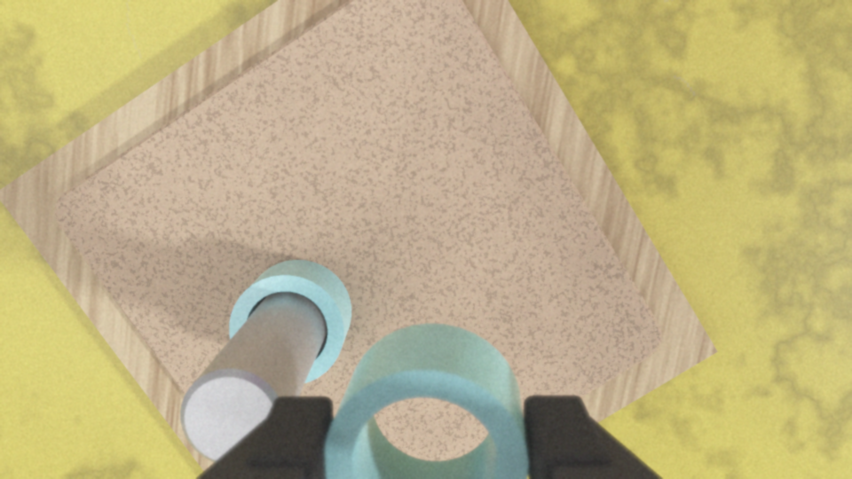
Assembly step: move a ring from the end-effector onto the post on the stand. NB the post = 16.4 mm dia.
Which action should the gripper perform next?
Swing the ring's back end 3.1 deg to the right and 4.2 deg nearer to the camera, pivoting on its leading end. Shift the ring 28.4 mm to the left and 15.5 mm further from the camera. Then guide it straight on.
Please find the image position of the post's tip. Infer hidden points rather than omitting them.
(230, 420)
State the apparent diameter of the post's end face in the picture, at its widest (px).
92 px
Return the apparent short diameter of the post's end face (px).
85 px
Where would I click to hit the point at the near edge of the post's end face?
(242, 379)
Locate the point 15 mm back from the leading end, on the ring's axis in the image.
(426, 457)
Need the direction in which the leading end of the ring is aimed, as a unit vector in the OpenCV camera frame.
[0.07, -0.23, 0.97]
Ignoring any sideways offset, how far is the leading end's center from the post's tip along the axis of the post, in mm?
7.8 mm
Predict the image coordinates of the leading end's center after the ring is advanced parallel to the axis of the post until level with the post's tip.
(433, 384)
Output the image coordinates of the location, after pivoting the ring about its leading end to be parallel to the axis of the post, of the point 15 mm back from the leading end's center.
(435, 451)
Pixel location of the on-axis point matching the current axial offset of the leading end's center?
(216, 442)
